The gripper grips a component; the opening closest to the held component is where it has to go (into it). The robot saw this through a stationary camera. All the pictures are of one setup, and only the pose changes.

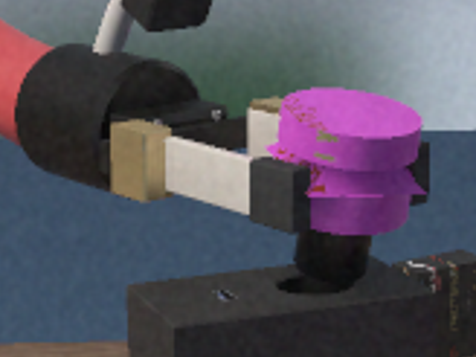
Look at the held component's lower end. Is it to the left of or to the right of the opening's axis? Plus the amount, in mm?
Right, 7 mm

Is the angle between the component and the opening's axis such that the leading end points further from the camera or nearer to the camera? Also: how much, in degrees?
Further, 9 degrees

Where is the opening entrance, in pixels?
(314, 283)

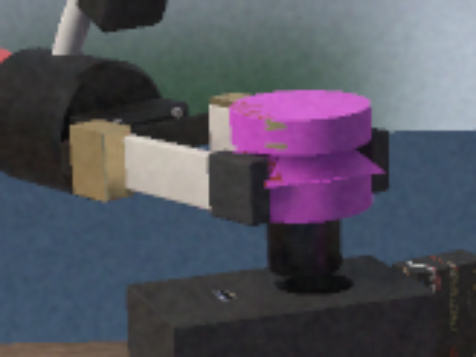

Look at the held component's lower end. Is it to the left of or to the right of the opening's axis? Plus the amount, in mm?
Left, 4 mm

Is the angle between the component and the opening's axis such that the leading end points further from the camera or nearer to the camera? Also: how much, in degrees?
Further, 2 degrees

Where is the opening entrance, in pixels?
(314, 283)

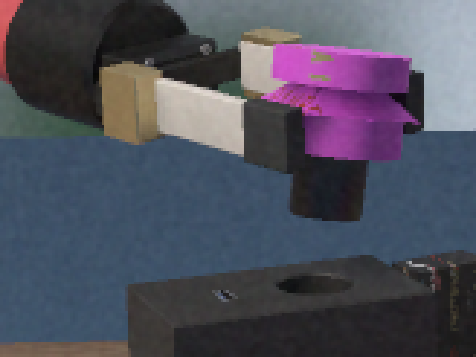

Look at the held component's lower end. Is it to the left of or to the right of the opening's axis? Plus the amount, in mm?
Right, 5 mm

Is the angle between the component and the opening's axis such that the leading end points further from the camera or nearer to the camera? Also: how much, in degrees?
Nearer, 6 degrees

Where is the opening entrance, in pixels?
(314, 283)

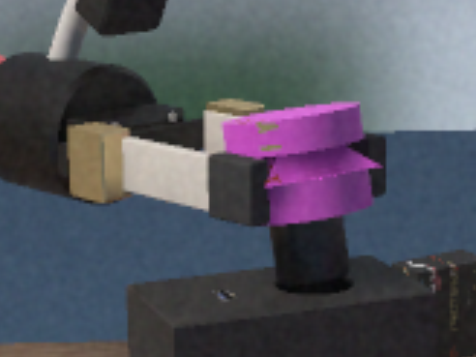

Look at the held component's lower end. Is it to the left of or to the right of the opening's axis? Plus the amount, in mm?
0 mm

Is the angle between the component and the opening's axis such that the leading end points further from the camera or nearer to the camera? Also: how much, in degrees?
Nearer, 6 degrees

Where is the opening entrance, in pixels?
(314, 283)

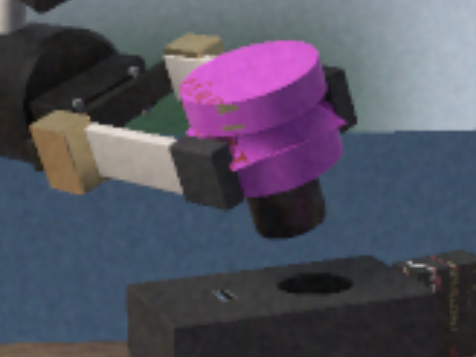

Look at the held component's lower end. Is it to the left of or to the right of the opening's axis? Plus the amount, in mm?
Left, 9 mm

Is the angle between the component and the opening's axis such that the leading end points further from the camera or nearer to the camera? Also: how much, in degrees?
Further, 13 degrees

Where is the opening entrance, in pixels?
(314, 283)

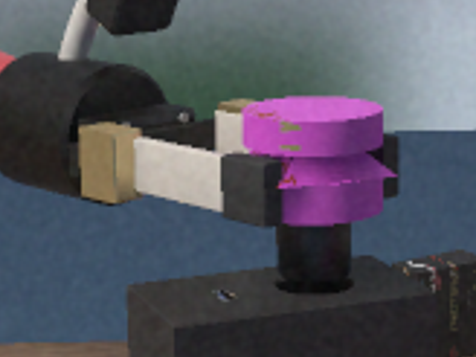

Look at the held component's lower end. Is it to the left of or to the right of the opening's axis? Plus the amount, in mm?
0 mm

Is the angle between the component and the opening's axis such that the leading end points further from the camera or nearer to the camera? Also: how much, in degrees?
0 degrees

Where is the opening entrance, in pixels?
(314, 283)

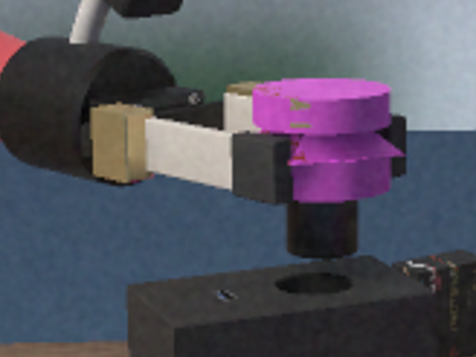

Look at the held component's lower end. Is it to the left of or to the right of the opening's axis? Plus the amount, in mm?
Right, 3 mm

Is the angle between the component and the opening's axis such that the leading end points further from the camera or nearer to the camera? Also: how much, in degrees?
Nearer, 1 degree

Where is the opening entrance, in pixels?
(314, 283)
